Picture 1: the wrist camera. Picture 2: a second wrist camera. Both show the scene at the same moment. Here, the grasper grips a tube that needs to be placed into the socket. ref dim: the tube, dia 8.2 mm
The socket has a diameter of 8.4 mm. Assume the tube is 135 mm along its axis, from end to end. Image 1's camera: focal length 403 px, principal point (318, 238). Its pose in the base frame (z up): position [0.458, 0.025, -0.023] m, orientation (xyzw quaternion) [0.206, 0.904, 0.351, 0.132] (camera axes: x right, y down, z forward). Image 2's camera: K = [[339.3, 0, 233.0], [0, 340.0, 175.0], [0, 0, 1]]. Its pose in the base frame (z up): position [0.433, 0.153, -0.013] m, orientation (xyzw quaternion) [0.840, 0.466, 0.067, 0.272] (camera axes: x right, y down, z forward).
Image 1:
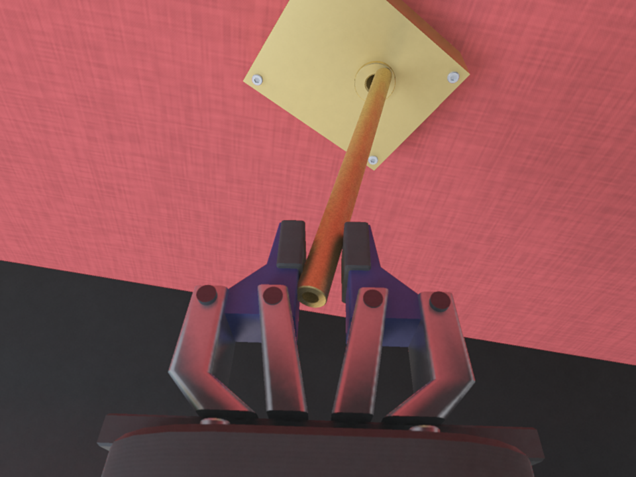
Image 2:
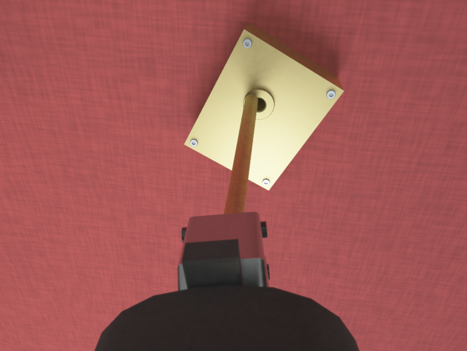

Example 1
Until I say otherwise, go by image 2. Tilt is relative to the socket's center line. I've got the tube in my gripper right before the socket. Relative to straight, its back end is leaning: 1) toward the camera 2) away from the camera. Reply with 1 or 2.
2
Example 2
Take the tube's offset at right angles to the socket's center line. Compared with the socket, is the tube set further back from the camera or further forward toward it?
Further forward
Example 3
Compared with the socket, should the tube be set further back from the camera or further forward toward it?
Further back
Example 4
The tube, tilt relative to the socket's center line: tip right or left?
left
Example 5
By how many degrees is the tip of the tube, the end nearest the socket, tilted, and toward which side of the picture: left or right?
3° to the left
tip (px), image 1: (383, 76)
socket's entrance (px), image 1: (374, 83)
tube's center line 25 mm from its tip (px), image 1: (375, 99)
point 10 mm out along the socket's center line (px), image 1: (375, 92)
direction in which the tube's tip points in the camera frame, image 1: [0.24, -0.68, 0.70]
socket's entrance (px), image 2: (258, 105)
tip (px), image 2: (251, 100)
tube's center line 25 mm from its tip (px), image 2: (248, 121)
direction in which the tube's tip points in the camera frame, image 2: [0.11, -0.64, 0.76]
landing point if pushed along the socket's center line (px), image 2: (251, 99)
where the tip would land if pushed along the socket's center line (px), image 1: (383, 75)
